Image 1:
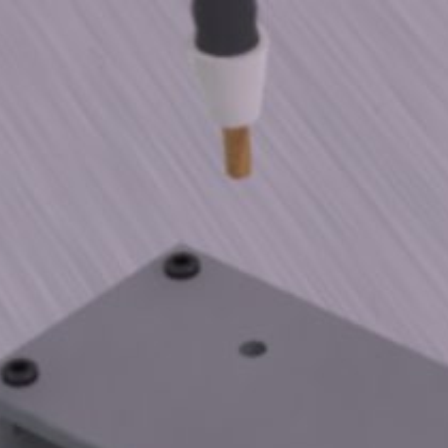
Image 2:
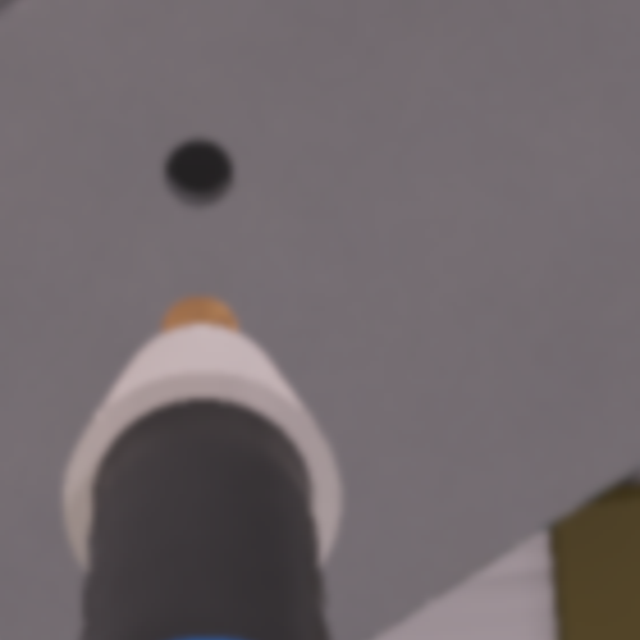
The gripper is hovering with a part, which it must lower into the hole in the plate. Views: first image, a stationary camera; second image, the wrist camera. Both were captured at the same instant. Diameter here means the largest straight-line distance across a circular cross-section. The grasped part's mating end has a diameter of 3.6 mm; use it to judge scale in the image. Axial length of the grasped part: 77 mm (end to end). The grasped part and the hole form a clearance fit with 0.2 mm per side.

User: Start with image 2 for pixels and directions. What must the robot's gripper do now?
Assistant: It's lined up and straight, so slide it straight in.
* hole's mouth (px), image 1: (252,349)
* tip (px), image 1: (239,172)
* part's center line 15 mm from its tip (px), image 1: (230,76)
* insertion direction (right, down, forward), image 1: [0.02, 0.78, 0.63]
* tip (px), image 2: (199,331)
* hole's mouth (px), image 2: (199,173)
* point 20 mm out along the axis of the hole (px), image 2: (199,276)
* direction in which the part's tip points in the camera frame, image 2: [-0.05, -0.26, 0.97]
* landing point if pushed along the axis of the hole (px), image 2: (199,170)
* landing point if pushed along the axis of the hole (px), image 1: (253,348)
